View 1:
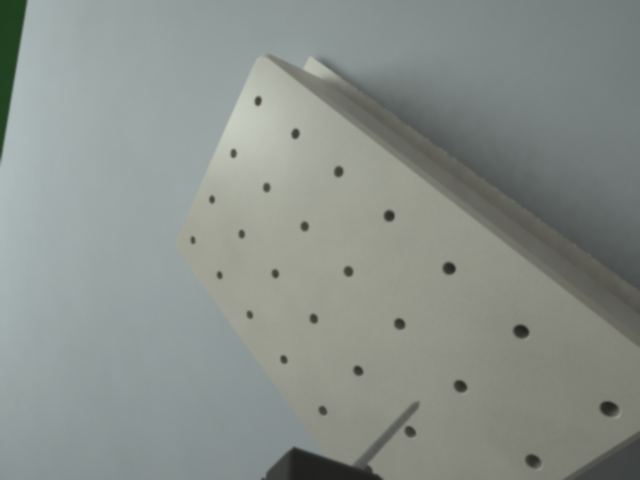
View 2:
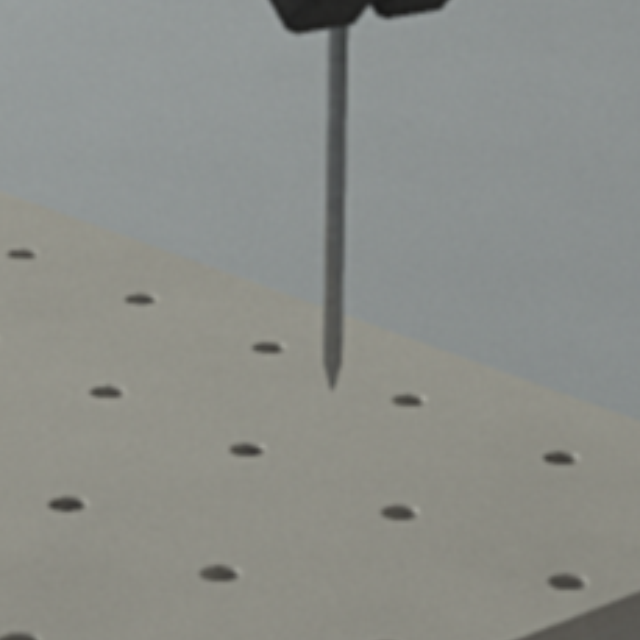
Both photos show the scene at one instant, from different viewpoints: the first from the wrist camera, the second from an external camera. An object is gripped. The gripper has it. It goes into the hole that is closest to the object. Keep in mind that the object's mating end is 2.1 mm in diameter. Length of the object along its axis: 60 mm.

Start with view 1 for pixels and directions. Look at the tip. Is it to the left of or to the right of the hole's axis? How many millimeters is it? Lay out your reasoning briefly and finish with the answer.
Tip at (419, 401), hole at (460, 387)
Gap along the axis ≈ 13.6 mm
Pushed straight in, it lands at (436, 383)
Its miss has a component of 25.2 px left
Scale that way ≈ 3.47 px/mm
Offset = 25.2 / 3.47 = 7.3 mm
So: 7.3 mm left
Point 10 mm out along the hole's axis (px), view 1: (450, 400)
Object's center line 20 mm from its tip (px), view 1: (387, 435)
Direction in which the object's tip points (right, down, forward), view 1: [0.59, -0.05, 0.81]
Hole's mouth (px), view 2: (399, 512)
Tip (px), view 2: (332, 390)
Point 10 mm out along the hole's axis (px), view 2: (401, 424)
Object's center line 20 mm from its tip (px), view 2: (335, 206)
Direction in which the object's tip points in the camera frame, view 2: [-0.05, 0.94, 0.33]
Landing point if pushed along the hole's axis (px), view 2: (330, 511)
